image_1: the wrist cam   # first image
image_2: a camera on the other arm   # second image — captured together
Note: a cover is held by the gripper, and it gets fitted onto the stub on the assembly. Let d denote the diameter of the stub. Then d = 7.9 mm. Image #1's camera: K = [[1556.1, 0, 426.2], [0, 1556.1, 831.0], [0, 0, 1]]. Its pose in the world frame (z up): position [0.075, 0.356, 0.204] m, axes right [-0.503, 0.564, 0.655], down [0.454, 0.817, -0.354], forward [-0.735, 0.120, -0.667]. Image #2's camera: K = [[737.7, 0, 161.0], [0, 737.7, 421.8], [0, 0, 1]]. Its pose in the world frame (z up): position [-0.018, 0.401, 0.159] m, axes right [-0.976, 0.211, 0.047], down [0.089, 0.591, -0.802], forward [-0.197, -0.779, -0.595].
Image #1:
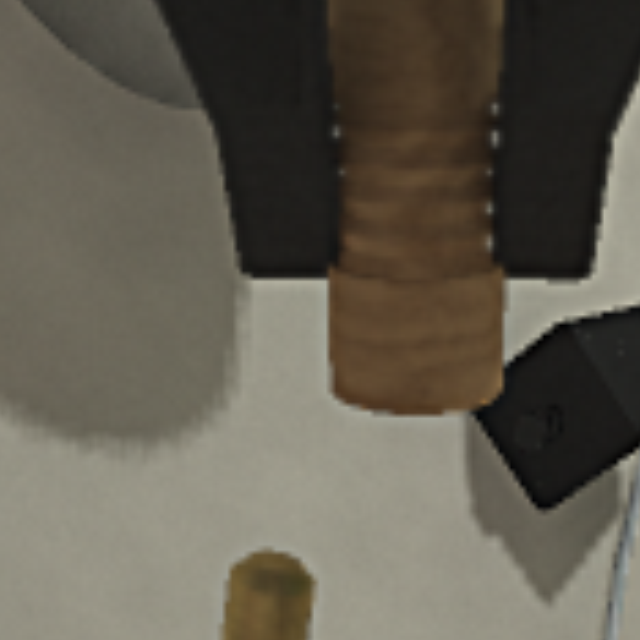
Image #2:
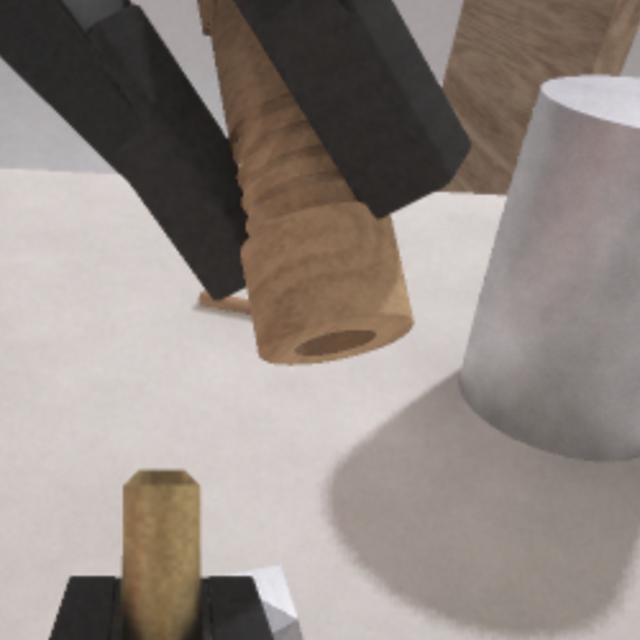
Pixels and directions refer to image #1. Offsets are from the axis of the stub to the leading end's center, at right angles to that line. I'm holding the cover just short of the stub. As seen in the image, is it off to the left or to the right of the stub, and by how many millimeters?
To the right, 10 mm
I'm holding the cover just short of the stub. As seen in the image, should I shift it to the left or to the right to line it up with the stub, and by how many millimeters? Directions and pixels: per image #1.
To the left, 10 mm
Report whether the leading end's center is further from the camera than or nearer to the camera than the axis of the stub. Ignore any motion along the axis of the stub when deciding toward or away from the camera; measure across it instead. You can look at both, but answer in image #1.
further
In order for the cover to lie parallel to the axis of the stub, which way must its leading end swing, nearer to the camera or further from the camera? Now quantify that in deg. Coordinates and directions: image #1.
nearer, 2 degrees
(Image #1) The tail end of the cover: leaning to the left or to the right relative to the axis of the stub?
left
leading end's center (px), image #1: [416, 389]
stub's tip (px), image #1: [275, 561]
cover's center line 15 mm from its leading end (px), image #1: [416, 223]
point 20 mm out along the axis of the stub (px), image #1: [306, 337]
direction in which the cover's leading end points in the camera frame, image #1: [0.00, 0.84, 0.54]
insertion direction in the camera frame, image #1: [-0.18, 0.85, 0.50]
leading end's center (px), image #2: [335, 343]
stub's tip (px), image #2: [161, 469]
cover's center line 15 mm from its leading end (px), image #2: [309, 213]
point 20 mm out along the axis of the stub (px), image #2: [161, 276]
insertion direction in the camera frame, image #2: [0.00, 1.00, -0.08]
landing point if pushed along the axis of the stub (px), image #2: [337, 470]
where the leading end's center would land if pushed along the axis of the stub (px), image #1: [392, 523]
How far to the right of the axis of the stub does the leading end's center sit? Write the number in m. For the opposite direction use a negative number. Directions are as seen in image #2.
0.018
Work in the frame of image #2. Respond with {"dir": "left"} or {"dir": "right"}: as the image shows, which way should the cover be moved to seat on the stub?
{"dir": "left"}
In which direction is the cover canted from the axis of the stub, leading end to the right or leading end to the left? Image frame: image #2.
right
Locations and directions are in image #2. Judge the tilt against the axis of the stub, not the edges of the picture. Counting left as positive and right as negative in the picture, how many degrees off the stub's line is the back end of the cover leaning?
9°
